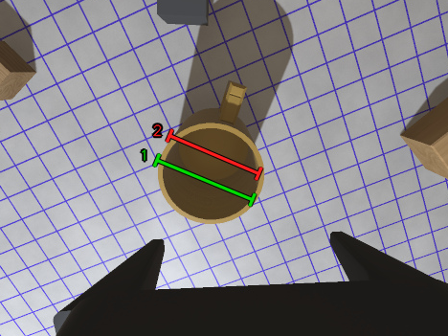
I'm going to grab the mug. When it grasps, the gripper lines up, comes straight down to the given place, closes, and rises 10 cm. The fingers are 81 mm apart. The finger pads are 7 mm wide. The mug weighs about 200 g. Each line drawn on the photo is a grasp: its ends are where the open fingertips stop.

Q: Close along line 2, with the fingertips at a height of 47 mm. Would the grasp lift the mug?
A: Yes
